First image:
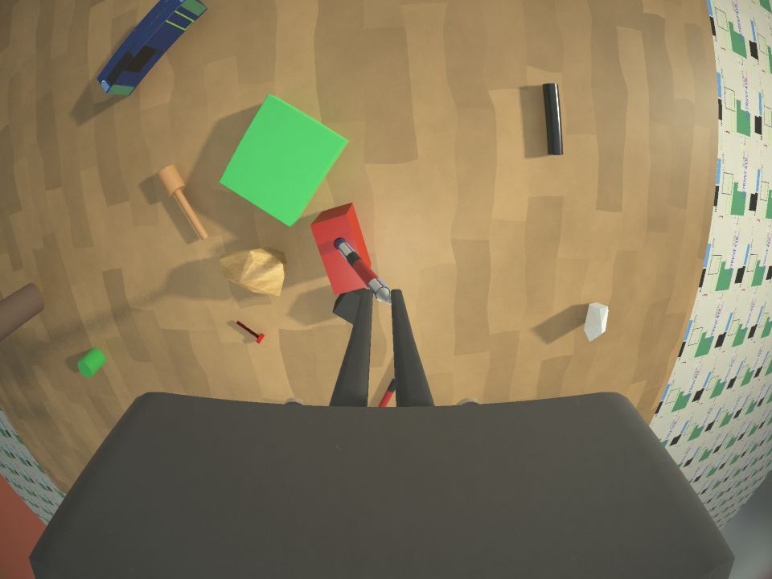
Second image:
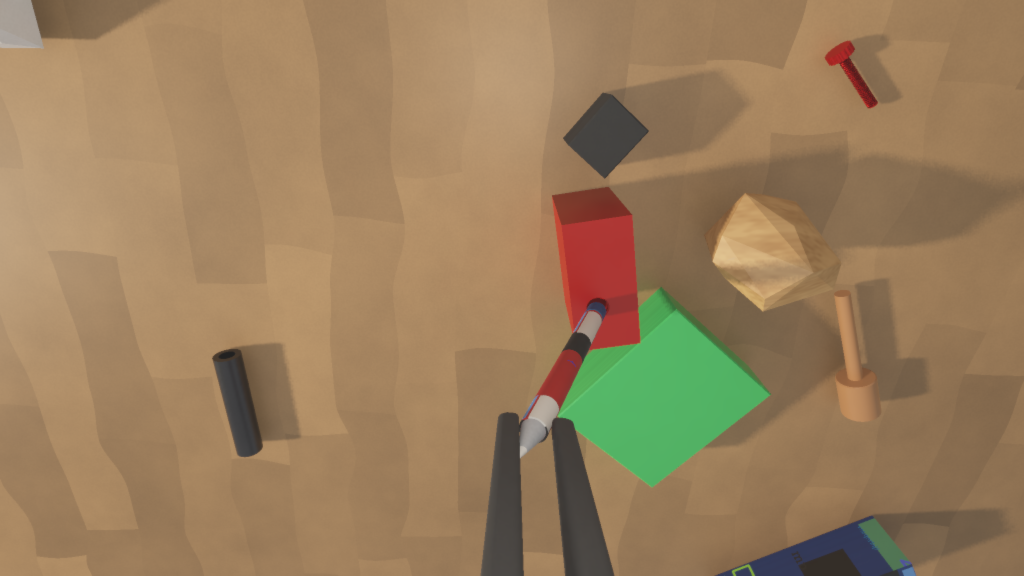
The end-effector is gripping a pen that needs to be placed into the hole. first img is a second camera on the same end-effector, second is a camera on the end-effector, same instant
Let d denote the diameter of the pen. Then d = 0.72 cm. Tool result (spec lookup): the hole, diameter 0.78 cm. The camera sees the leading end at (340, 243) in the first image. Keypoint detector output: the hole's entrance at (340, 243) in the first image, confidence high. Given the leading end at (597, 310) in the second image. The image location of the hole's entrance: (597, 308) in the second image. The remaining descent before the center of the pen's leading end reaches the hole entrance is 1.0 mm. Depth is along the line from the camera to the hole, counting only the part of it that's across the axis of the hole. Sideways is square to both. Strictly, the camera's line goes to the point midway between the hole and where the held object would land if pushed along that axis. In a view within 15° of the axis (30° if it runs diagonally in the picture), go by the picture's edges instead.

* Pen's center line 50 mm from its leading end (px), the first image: (362, 269)
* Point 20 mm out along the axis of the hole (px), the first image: (336, 252)
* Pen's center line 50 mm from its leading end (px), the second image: (565, 369)
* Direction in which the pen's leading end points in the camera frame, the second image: [0.33, -0.30, 0.89]
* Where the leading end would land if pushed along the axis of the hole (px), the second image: (596, 309)
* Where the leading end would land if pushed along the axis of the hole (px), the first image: (340, 243)
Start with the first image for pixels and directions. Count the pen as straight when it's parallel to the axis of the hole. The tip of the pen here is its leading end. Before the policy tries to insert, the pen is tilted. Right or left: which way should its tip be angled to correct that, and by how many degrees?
Right, 18 degrees
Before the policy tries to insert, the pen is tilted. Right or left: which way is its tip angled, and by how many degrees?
Left, 18 degrees
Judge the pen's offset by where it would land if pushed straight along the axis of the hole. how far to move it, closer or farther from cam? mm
farther, 0.6 mm
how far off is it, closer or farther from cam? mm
closer, 0.6 mm
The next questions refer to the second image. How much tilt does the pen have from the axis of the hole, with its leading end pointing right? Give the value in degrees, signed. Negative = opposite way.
17
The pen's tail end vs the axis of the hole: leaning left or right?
Left
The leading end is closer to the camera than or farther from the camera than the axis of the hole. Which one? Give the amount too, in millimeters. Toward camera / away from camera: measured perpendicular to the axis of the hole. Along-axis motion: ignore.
Farther, 0.3 mm
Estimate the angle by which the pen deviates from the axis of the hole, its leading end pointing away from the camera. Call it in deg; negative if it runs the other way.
11
